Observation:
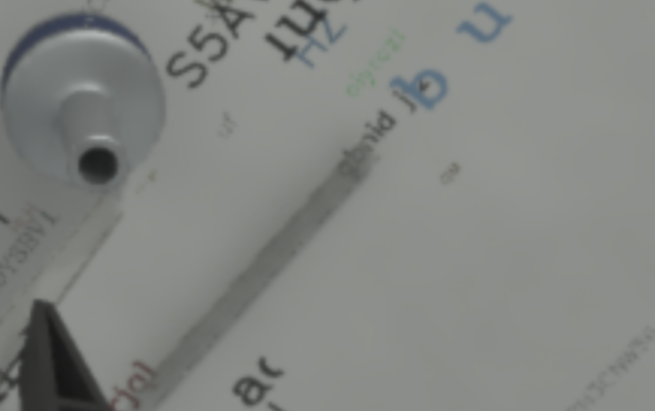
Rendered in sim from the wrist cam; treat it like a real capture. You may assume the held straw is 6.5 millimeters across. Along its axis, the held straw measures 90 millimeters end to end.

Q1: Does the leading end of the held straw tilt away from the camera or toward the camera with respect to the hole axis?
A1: away
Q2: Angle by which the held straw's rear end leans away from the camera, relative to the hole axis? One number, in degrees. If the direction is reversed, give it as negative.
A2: -10
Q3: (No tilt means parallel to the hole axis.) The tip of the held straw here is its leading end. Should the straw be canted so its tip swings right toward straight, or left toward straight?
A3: Left
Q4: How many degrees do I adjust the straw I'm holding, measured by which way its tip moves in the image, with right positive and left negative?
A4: -18°
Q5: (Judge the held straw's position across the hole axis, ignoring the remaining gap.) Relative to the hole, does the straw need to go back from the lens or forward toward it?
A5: Forward toward the lens, 6 mm.
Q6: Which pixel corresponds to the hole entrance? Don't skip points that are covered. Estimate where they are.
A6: x=98, y=165
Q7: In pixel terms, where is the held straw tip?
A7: x=107, y=210
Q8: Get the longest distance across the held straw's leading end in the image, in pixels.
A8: 33 px
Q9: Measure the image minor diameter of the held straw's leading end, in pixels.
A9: 29 px
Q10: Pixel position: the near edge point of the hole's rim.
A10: x=93, y=147
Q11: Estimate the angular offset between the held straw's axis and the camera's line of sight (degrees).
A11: 23°
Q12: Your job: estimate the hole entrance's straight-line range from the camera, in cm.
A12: 26.2 cm
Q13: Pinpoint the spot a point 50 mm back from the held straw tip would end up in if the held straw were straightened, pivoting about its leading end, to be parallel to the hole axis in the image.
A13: x=138, y=336
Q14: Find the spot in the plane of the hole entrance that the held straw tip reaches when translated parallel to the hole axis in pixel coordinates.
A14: x=103, y=192
